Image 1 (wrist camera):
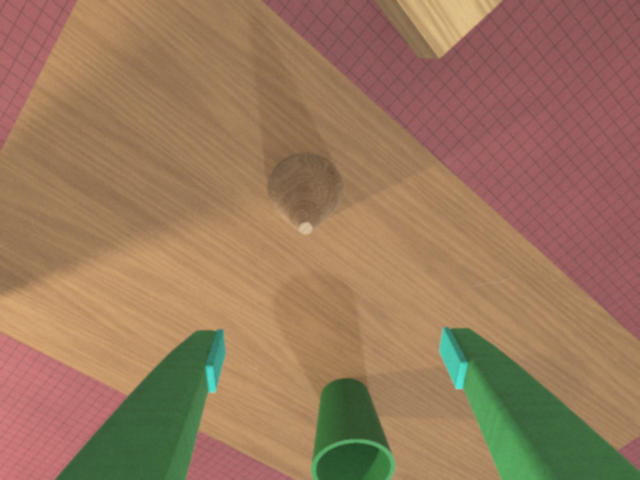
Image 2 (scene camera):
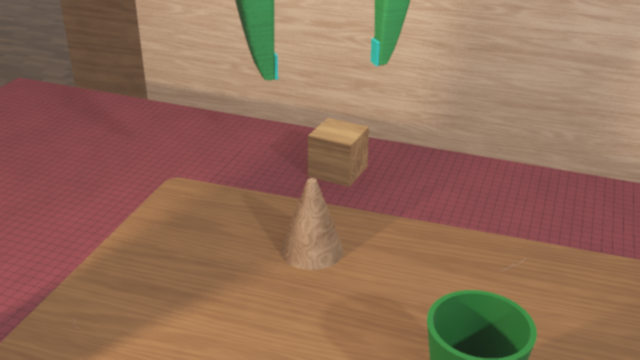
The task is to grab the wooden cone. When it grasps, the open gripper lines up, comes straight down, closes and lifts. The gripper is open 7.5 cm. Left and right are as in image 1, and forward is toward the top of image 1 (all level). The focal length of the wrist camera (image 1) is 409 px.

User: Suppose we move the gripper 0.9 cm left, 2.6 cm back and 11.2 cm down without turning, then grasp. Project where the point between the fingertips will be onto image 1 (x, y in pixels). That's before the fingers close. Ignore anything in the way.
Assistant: [306, 258]

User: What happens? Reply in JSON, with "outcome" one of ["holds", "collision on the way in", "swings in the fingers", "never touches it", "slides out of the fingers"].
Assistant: {"outcome": "never touches it"}

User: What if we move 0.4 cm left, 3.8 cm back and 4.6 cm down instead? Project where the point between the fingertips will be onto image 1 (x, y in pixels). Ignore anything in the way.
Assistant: [317, 341]

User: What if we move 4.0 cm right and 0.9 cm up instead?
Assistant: [457, 354]

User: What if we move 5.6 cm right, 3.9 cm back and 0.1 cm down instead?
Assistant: [473, 415]
